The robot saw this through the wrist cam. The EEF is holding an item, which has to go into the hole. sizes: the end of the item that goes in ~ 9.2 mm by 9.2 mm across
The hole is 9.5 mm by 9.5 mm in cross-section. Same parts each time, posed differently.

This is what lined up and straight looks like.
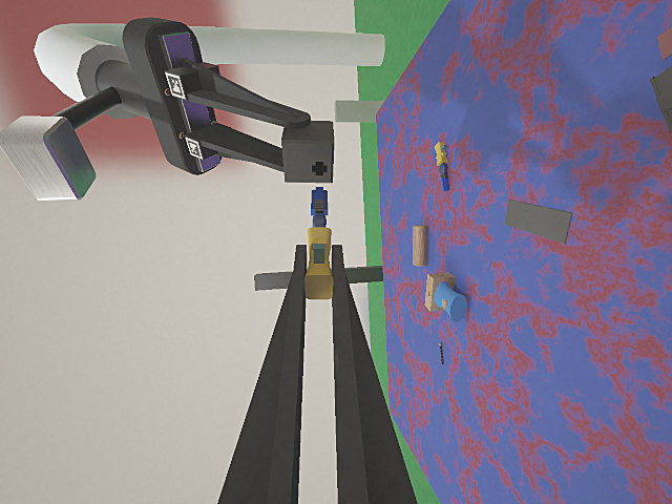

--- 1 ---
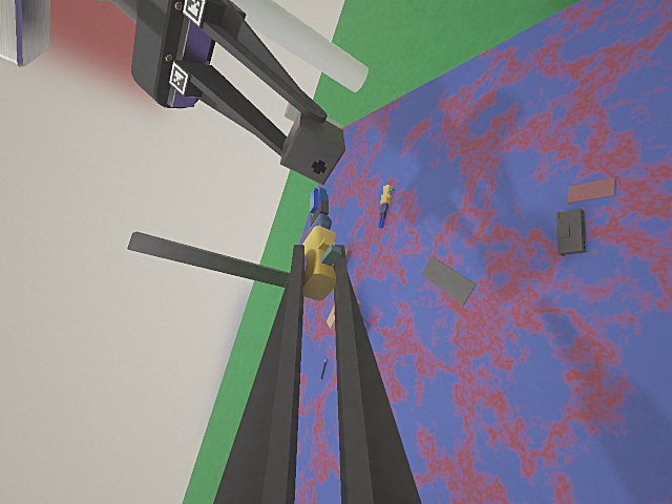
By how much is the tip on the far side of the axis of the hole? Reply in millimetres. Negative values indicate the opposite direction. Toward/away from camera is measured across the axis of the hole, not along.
0.0

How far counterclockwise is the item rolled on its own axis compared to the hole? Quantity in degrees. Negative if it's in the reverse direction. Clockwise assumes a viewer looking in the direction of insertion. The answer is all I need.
0.0

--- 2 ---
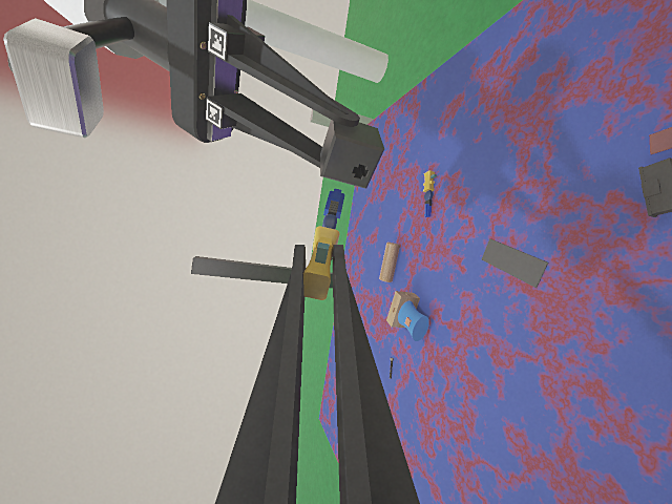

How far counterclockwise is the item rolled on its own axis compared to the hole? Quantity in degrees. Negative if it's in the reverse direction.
8.4

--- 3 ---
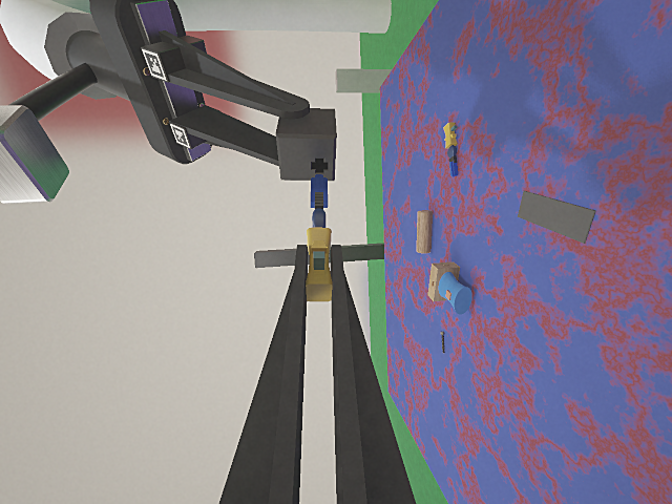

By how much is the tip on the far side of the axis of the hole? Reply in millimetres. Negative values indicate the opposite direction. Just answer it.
2.7

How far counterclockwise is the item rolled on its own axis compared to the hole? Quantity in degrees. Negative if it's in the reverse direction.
0.0

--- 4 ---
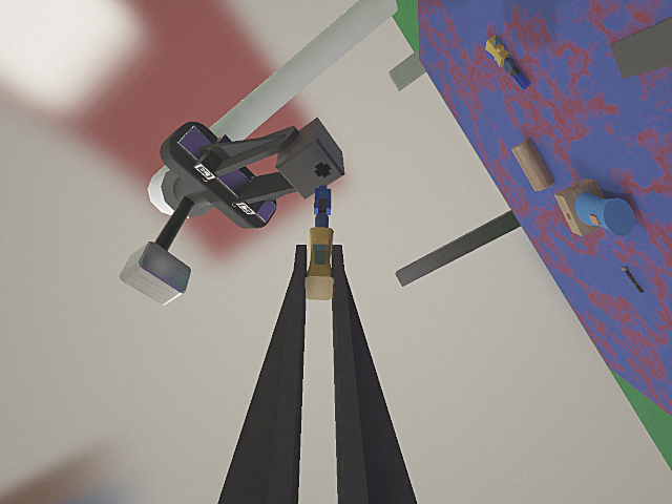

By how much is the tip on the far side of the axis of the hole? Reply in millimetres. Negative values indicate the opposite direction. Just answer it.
2.7

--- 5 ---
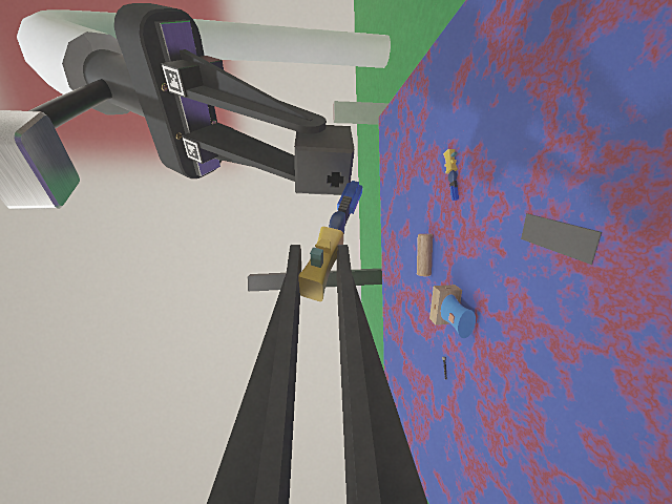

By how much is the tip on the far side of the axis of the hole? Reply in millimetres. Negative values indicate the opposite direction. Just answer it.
1.9

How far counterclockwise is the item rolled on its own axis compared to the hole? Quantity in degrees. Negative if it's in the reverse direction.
1.8

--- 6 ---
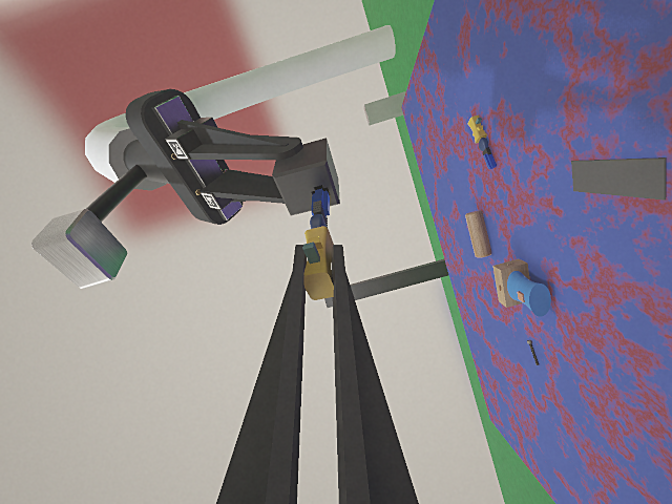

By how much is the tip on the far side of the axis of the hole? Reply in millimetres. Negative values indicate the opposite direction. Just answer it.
0.0

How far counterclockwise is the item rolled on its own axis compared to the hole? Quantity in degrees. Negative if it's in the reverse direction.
0.0
